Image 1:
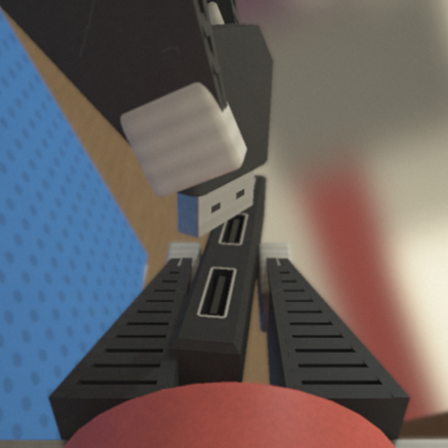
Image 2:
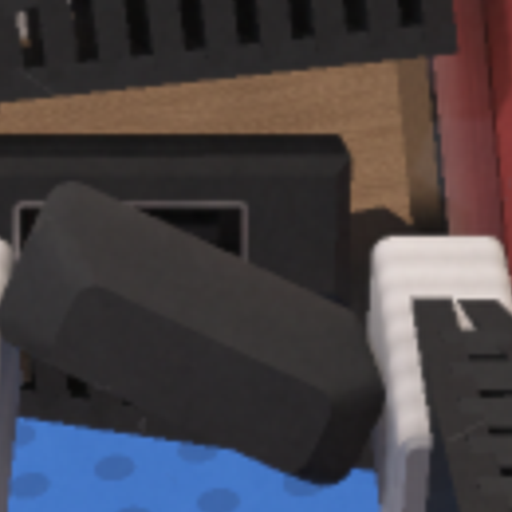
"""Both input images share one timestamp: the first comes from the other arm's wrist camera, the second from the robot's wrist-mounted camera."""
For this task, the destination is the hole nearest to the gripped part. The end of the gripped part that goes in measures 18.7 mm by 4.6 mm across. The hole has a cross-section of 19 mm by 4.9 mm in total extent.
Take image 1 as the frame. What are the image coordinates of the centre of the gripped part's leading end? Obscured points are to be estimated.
[217, 218]
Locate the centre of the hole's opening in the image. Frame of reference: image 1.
[218, 290]
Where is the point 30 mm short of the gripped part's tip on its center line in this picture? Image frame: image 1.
[220, 48]
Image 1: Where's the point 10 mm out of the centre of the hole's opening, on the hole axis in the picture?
[218, 248]
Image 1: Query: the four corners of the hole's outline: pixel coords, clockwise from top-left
[213, 268], [234, 269], [224, 316], [199, 314]
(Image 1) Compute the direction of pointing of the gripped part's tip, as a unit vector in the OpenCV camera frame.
[-0.02, 0.90, 0.44]
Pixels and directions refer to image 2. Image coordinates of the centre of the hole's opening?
[131, 235]
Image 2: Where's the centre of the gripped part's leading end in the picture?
[192, 274]
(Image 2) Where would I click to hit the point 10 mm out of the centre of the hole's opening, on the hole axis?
[128, 257]
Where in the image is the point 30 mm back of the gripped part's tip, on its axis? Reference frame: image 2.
[191, 367]
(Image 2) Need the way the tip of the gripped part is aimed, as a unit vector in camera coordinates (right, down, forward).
[-0.03, -0.19, 0.98]
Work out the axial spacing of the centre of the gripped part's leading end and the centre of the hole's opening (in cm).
1.92 cm
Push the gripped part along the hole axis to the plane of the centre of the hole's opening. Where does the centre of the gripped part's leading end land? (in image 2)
[192, 229]
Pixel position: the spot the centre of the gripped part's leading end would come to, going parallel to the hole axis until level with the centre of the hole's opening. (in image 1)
[217, 303]
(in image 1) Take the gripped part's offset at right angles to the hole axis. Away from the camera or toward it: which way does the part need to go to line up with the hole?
away
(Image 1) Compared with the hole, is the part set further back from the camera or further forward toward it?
Further forward
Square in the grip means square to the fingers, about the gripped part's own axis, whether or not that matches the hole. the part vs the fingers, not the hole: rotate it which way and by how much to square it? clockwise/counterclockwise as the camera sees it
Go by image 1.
counterclockwise, 26°
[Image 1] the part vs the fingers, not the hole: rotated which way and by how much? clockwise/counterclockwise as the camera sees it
clockwise, 26°
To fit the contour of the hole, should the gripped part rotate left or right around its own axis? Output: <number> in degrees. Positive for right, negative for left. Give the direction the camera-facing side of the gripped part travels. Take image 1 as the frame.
26
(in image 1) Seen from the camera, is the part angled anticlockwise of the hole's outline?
No
